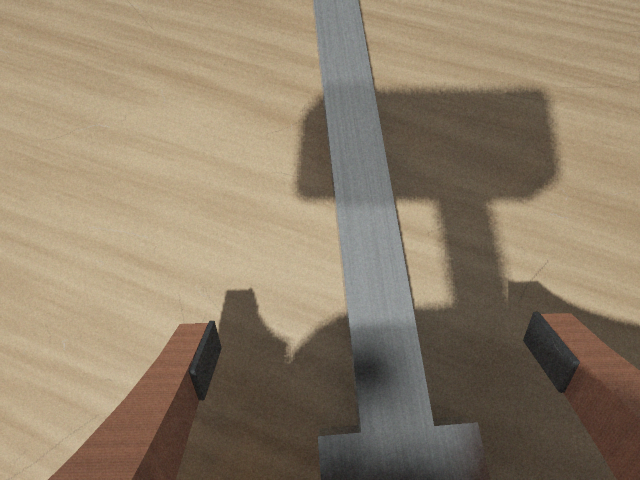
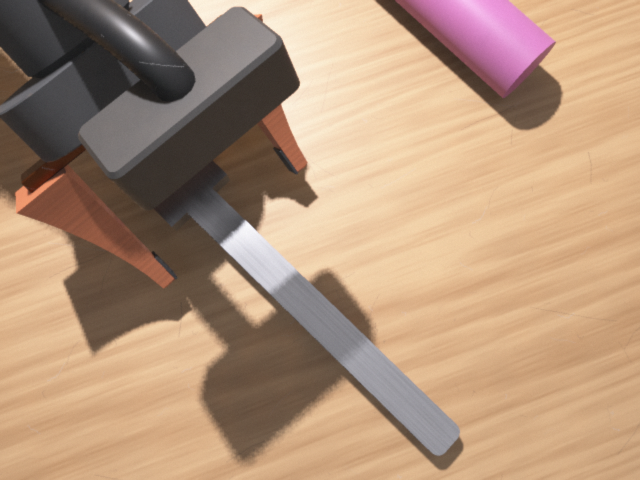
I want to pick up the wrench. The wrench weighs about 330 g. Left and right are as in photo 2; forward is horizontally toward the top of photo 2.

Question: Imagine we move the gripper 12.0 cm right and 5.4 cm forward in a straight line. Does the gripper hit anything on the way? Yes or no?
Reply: Yes
